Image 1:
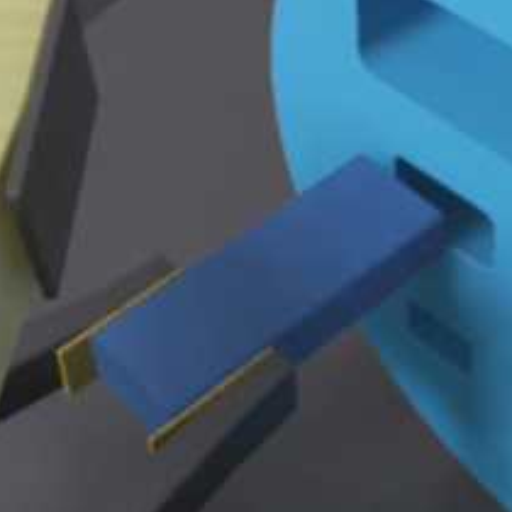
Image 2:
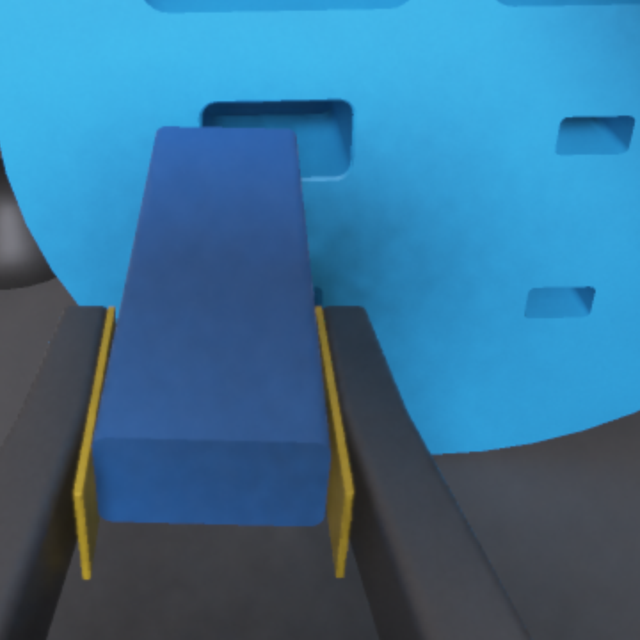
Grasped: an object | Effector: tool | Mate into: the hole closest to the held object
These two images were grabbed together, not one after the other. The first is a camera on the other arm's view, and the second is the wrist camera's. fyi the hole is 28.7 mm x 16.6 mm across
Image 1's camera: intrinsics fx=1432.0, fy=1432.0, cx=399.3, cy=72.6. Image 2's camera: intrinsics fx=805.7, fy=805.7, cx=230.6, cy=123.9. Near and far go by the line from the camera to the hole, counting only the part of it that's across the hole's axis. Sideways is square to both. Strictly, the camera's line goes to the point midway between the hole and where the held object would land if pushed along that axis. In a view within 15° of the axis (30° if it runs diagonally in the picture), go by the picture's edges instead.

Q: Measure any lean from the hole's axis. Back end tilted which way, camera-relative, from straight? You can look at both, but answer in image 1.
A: Away from the camera.

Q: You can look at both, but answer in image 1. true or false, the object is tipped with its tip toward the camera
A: true

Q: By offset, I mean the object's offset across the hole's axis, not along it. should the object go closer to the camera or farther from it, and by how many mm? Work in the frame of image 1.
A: closer to the camera, 7.7 mm

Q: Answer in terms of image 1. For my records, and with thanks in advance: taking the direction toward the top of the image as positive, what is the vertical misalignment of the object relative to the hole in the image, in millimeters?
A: +6.7 mm

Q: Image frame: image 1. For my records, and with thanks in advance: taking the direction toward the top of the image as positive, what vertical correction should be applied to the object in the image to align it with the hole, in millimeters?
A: -6.7 mm

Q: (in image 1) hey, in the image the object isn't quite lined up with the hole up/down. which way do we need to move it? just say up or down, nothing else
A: down

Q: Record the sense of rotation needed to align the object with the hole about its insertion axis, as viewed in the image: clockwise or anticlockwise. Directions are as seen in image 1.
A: anticlockwise
